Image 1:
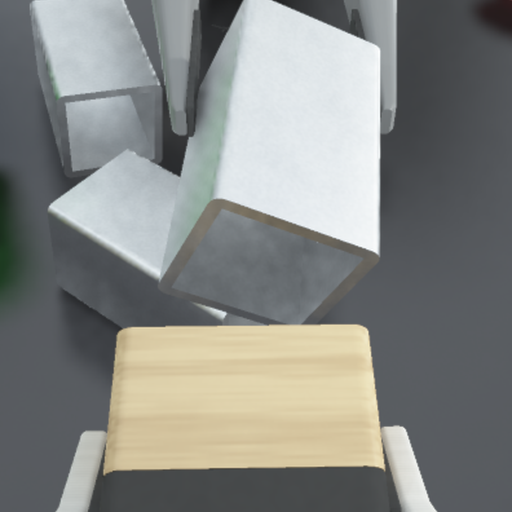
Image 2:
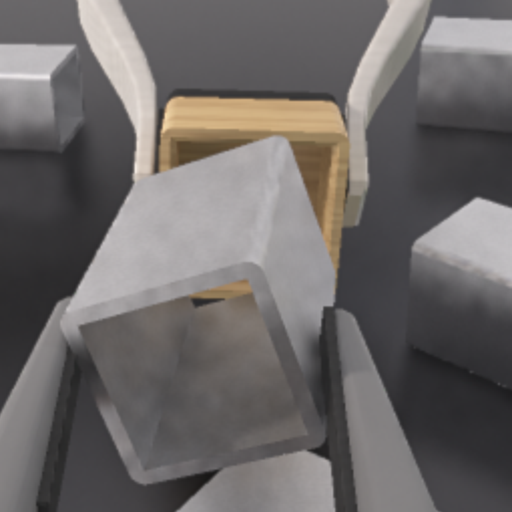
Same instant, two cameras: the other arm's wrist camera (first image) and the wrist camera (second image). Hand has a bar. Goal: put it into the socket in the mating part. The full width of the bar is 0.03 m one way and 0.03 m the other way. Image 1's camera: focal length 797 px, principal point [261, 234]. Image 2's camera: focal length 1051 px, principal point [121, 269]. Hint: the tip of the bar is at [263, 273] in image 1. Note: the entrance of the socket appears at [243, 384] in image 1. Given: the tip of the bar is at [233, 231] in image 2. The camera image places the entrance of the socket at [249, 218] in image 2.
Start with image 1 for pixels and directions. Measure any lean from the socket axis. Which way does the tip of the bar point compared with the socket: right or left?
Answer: Left
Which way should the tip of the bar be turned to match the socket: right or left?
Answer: Right
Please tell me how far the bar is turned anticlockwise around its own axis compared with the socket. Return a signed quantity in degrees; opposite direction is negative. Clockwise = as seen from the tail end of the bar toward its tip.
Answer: +23
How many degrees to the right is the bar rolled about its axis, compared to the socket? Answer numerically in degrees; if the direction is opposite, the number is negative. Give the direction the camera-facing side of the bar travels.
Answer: +23
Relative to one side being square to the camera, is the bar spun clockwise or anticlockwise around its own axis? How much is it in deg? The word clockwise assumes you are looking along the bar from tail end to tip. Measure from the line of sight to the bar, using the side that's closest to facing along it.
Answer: Anticlockwise, 20°
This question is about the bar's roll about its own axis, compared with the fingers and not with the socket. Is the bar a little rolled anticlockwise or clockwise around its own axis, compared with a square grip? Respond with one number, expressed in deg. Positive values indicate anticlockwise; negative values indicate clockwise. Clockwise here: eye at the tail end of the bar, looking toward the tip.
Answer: +23
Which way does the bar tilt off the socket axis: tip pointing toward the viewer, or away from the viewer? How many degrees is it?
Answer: 0°
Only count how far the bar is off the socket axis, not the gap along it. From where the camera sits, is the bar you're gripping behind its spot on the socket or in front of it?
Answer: In front
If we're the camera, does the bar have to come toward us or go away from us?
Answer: away from us
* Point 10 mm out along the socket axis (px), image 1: [243, 331]
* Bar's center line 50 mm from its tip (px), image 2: [195, 371]
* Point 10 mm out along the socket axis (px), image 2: [251, 238]
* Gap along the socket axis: 18.5 mm
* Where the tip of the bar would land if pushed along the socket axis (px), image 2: [233, 195]
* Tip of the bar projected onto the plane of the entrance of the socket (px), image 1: [266, 370]
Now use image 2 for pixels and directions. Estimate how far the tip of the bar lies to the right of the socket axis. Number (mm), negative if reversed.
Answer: -3.1
